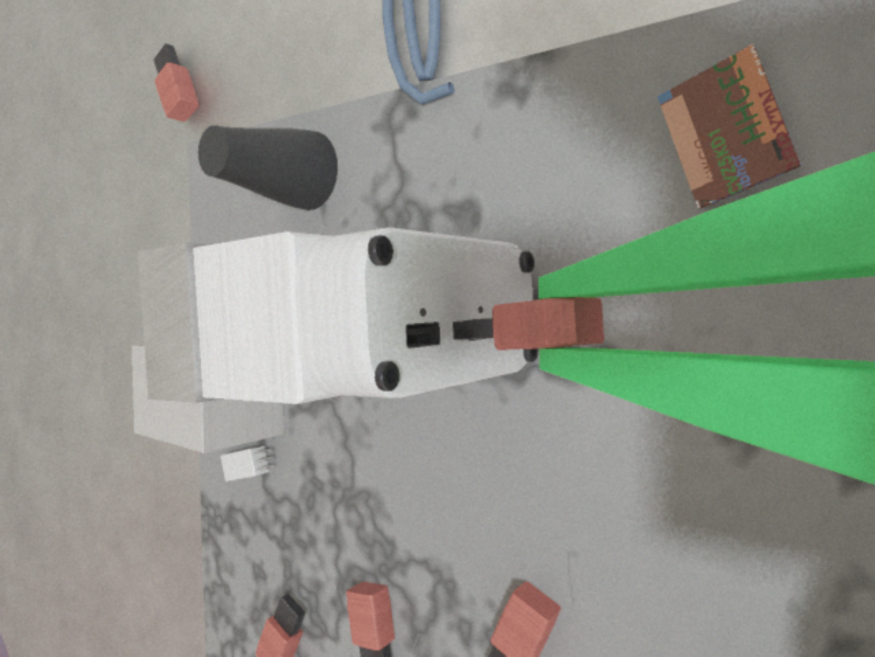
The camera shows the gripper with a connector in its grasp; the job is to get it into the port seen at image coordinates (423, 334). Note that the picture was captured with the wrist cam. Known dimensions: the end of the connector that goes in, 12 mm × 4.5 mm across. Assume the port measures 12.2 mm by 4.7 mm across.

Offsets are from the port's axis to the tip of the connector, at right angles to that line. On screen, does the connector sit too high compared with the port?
Yes

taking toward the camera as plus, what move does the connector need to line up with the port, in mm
+12.7 mm

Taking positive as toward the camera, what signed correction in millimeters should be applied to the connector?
+12.7 mm

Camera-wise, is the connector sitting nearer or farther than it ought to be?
farther

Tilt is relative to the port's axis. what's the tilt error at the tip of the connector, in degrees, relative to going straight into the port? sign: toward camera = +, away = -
-3.2°

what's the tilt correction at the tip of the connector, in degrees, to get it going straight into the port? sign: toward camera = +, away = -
+3.2°

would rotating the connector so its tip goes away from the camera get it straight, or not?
no

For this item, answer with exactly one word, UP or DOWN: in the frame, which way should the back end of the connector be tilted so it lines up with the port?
DOWN
